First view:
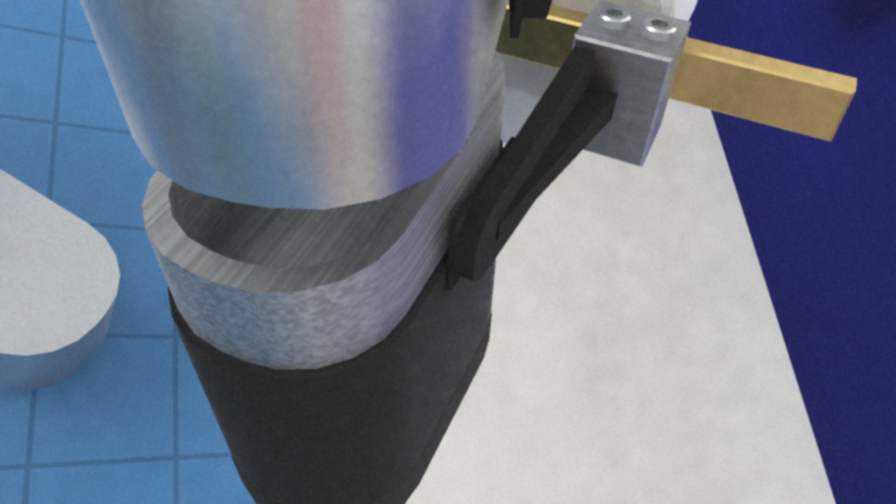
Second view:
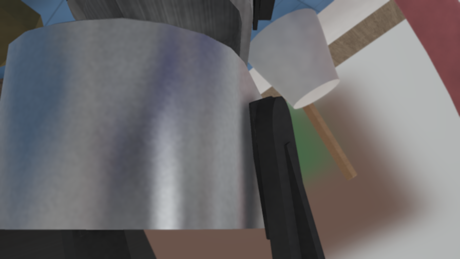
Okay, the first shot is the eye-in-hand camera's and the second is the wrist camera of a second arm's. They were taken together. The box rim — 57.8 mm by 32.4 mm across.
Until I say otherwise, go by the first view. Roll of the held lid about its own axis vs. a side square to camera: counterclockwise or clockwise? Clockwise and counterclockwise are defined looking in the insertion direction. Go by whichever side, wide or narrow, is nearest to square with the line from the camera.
clockwise
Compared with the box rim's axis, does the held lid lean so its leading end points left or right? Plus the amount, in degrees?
0°
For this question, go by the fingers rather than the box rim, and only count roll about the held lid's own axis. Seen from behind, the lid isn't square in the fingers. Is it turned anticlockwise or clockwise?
clockwise
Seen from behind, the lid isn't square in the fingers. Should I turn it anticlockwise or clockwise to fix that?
anticlockwise
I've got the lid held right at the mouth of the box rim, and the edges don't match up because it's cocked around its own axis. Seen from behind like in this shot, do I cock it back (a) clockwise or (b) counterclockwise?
a
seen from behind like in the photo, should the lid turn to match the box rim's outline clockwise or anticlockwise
clockwise
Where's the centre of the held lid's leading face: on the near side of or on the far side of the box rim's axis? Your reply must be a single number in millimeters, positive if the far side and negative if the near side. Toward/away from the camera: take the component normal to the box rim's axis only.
3
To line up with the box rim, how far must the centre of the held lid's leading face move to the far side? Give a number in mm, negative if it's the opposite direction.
-3
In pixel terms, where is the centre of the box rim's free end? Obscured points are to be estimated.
(341, 124)
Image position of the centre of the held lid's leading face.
(344, 29)
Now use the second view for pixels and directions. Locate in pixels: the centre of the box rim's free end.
(174, 52)
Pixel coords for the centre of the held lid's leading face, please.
(167, 99)
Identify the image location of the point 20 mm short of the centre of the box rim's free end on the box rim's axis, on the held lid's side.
(170, 143)
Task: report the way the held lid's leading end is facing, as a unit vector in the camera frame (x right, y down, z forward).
[0.00, -0.97, 0.24]
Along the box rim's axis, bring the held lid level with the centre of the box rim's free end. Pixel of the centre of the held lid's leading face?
(170, 45)
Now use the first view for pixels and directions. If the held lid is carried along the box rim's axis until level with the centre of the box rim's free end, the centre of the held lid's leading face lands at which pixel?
(352, 108)
